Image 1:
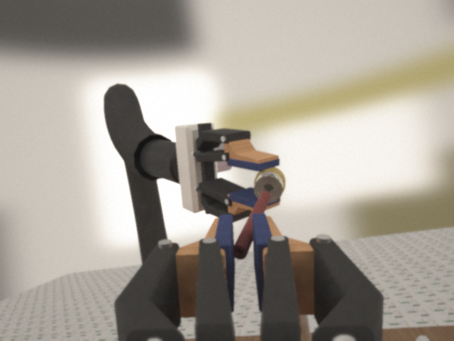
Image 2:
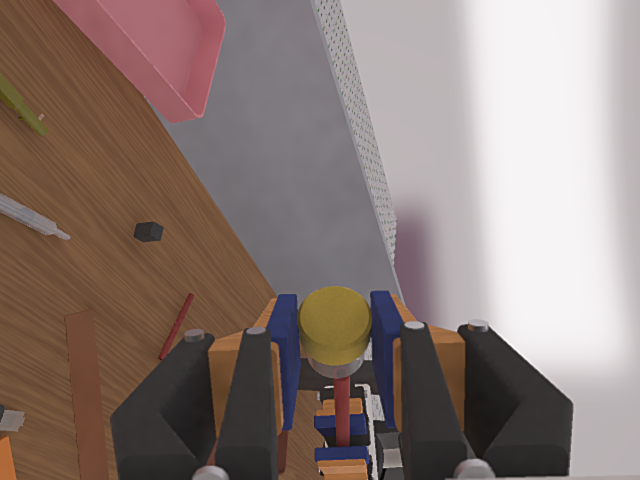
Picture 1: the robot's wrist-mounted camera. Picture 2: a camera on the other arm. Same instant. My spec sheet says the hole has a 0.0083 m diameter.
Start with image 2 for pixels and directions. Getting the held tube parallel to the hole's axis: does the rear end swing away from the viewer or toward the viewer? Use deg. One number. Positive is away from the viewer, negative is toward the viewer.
3
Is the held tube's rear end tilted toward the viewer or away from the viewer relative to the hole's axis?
toward
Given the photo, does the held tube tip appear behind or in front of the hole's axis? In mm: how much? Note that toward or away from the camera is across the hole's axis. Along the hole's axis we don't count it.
0 mm
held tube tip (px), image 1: (265,195)
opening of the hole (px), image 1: (268,189)
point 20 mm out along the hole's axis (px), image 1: (265,198)
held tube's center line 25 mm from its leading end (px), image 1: (259,208)
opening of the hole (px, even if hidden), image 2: (335,350)
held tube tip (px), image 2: (341,373)
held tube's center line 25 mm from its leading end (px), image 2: (342,401)
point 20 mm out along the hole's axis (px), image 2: (336,374)
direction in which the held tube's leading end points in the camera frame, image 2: [-0.05, -0.71, -0.71]
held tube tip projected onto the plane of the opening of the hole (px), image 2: (340,350)
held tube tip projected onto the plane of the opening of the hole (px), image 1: (268,187)
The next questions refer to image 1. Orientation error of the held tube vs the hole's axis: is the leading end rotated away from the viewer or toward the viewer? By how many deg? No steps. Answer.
1° toward
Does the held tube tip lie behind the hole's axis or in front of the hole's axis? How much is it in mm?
2 mm in front
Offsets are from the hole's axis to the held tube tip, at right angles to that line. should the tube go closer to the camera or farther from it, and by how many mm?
farther from the camera, 2 mm
